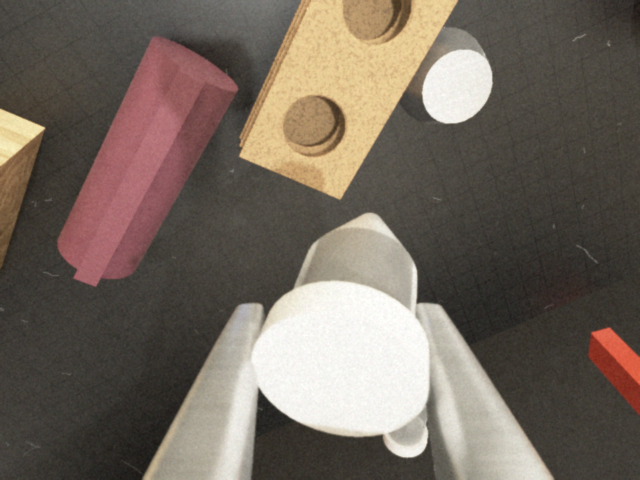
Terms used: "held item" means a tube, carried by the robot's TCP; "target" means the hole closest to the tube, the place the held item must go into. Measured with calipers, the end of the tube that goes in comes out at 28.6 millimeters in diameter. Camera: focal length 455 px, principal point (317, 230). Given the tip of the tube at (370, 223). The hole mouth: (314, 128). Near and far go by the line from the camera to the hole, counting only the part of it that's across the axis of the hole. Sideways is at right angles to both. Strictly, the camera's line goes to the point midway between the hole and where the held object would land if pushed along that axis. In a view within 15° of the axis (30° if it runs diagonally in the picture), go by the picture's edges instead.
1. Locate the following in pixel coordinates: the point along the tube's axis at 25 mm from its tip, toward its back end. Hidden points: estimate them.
(359, 273)

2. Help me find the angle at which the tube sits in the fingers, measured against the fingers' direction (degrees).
17

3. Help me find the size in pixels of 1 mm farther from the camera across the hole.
2.1

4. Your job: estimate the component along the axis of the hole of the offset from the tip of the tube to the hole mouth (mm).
90

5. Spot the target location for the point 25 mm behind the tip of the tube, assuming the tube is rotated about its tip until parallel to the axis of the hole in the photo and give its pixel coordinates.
(394, 271)

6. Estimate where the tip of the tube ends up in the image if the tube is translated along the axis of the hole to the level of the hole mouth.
(324, 129)

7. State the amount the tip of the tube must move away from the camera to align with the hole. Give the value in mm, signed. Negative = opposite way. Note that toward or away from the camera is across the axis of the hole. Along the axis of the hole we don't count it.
-2

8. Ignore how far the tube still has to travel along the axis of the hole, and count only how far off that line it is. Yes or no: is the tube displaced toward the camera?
No

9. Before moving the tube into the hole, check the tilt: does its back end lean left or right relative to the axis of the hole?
Left

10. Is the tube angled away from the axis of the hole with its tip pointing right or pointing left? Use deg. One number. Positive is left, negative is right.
-19
